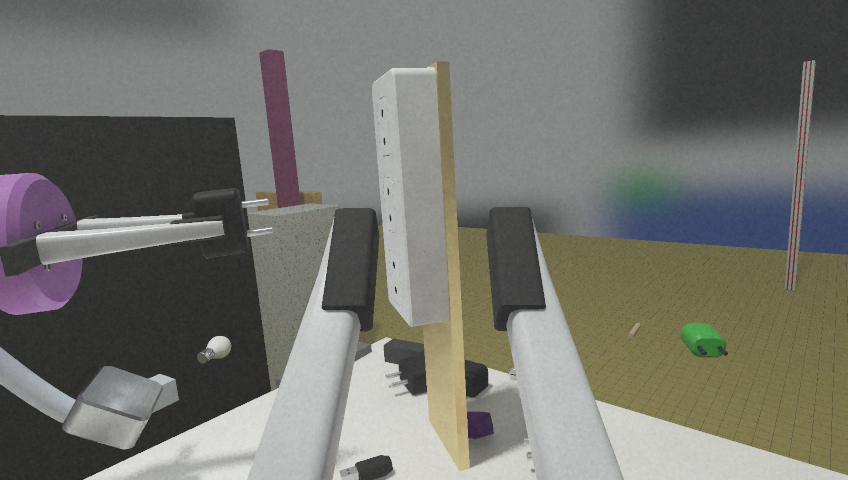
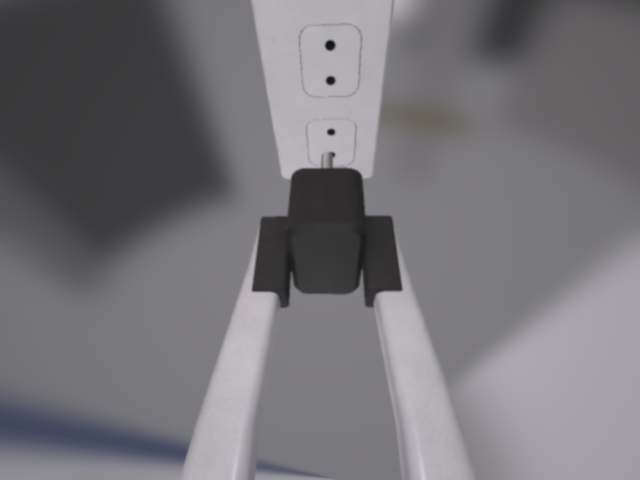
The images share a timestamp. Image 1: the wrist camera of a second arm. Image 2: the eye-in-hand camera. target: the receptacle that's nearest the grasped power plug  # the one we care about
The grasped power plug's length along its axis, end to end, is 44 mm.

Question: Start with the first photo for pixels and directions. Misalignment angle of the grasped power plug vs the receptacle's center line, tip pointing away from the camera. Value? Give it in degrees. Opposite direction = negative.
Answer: -0.3
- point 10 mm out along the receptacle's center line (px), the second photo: (330, 74)
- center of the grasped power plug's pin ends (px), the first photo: (270, 215)
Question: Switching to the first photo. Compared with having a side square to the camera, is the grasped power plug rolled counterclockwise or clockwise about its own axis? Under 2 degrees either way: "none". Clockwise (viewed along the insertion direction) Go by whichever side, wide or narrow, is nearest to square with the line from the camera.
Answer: clockwise
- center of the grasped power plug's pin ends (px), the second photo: (327, 174)
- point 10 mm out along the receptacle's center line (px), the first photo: (375, 206)
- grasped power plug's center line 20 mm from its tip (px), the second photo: (326, 212)
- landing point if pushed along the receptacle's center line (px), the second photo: (328, 64)
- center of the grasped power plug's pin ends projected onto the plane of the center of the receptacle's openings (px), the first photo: (389, 204)
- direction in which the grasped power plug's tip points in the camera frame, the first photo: [0.95, -0.15, 0.28]
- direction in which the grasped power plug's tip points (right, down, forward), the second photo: [0.02, -0.80, 0.60]
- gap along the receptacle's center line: 81 mm
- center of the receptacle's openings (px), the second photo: (330, 63)
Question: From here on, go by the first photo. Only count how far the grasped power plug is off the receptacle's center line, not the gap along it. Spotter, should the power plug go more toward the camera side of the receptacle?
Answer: No
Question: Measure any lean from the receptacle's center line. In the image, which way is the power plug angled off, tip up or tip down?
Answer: Tip up
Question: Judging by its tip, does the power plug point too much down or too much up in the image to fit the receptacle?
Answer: up
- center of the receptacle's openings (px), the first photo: (389, 204)
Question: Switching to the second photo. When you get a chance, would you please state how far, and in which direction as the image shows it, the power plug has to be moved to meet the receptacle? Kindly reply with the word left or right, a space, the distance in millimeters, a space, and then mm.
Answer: right 1 mm
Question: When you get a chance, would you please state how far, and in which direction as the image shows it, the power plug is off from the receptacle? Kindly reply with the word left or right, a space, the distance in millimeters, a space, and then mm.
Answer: left 1 mm
